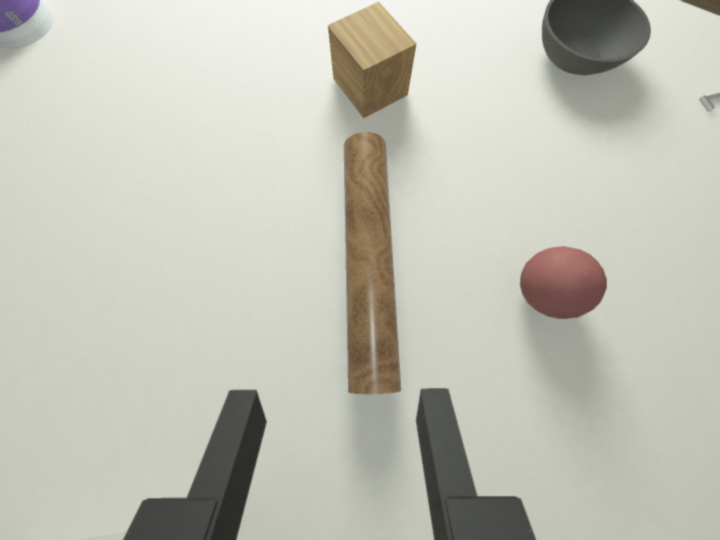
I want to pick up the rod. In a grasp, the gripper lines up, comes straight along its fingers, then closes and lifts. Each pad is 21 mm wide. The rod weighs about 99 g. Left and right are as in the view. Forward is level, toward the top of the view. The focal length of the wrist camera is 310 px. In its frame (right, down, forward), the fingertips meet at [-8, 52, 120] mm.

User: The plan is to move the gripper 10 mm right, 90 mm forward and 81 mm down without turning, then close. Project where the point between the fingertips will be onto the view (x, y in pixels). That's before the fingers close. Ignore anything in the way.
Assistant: [363, 253]

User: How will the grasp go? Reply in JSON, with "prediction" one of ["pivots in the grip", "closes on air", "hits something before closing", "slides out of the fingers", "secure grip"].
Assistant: {"prediction": "secure grip"}
